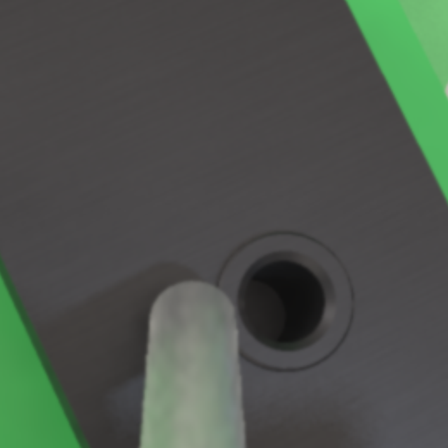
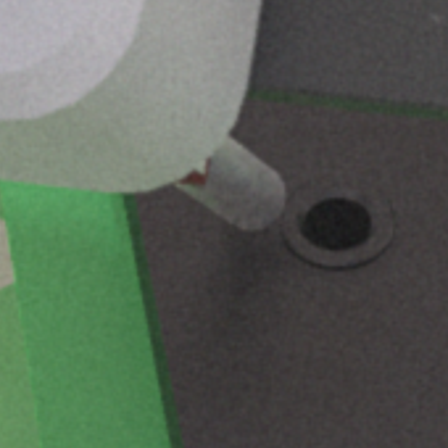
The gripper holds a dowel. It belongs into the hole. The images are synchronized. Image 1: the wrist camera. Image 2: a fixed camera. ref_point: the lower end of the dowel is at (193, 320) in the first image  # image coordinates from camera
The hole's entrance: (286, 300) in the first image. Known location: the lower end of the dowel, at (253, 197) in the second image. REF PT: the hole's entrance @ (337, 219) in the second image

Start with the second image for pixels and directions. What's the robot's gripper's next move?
Tilt the dowel's rear end 15° right and 28° away from the camera, pivoting on its tip. Move the dowel 12.4 mm right and 0.7 mm towards the camera. Then push it straight in.
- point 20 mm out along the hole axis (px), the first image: (328, 283)
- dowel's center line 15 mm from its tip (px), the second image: (224, 176)
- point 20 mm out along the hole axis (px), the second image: (338, 130)
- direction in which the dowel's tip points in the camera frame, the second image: [0.25, 0.15, 0.96]
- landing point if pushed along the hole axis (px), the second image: (253, 216)
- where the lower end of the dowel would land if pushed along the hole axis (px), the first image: (187, 322)
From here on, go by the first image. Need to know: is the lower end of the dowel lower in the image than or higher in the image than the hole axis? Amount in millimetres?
2.8 mm lower
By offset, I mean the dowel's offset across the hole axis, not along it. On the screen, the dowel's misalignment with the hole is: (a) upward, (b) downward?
(b) downward
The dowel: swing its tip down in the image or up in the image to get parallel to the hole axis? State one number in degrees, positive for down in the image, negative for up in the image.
30
